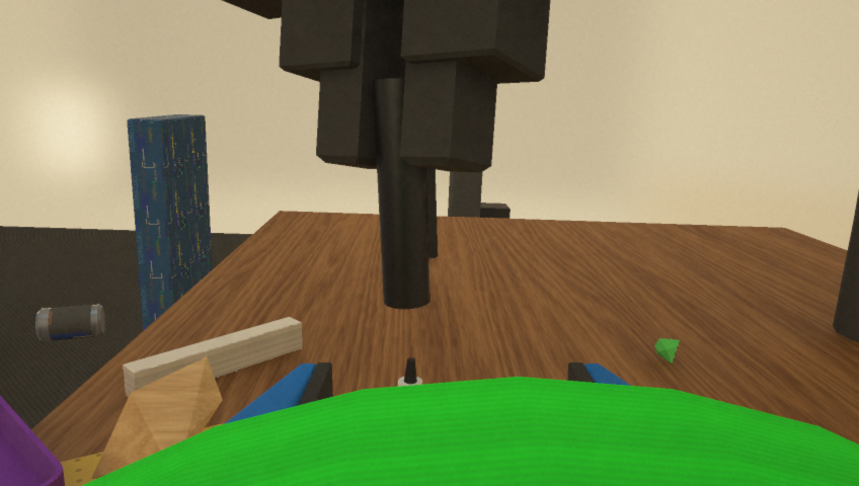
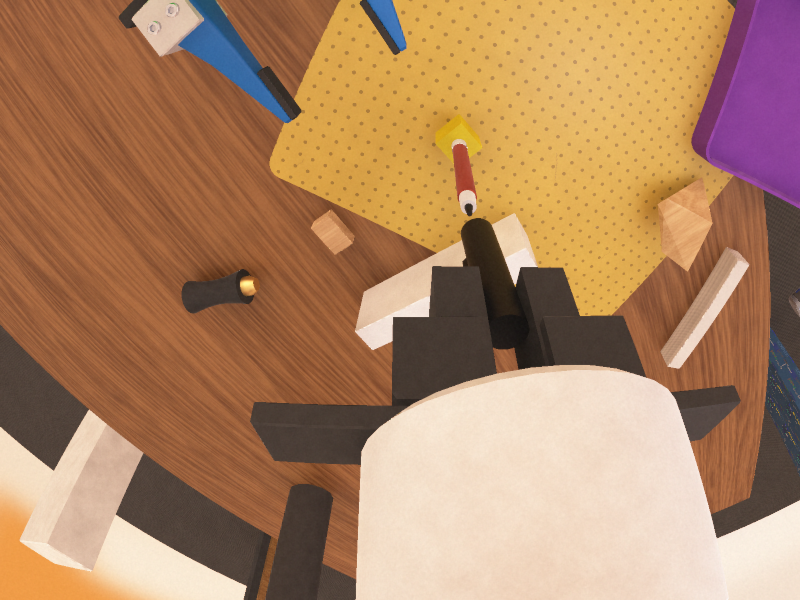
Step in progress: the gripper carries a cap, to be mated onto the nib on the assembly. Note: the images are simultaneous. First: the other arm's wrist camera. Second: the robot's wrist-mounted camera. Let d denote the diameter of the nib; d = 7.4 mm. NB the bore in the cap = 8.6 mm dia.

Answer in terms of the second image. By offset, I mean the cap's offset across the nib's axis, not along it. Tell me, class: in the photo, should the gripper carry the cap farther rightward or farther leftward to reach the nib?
It should carry it farther leftward.
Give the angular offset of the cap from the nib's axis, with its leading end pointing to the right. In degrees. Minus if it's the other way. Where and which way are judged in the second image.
-4.2
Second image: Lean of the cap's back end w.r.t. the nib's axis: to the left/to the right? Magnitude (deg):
Right, 4.2°
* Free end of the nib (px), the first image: [411, 359]
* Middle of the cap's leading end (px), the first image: [407, 302]
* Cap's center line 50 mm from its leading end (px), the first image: [399, 111]
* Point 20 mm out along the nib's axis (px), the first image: [413, 289]
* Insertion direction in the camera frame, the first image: [-0.04, 0.97, 0.24]
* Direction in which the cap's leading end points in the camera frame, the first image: [0.03, 0.98, 0.22]
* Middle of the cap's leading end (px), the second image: [477, 232]
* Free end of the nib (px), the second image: [469, 213]
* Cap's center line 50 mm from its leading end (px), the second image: [502, 315]
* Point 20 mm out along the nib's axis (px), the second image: [473, 237]
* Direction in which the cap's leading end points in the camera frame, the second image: [0.00, -0.59, 0.80]
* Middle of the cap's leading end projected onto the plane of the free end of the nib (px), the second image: [474, 213]
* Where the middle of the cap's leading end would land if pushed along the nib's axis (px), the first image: [405, 357]
